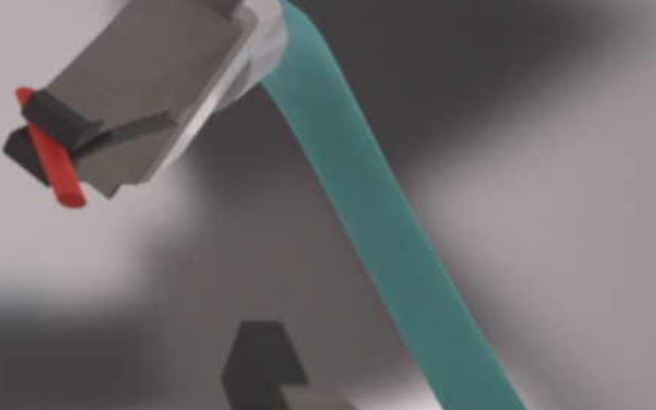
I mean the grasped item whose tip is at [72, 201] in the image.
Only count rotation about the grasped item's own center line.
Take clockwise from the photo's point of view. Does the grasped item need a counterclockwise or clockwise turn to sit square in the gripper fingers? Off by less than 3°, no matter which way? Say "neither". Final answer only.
counterclockwise
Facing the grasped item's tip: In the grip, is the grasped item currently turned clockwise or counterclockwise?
clockwise
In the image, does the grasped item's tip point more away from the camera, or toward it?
toward
